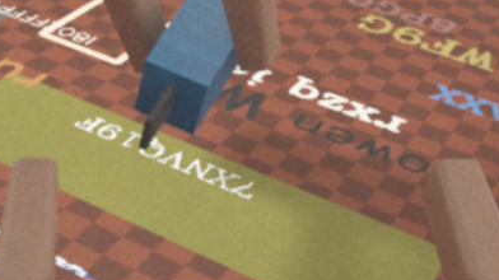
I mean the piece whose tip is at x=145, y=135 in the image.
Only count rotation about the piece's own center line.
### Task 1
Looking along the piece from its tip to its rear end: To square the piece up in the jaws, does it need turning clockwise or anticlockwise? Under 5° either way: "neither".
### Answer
Anticlockwise
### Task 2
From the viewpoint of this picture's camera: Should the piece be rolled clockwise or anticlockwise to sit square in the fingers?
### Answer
Anticlockwise
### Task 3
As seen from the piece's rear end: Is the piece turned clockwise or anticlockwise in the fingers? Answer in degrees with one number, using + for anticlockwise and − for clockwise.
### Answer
28
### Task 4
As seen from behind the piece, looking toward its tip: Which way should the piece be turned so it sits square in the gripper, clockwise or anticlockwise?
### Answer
Clockwise
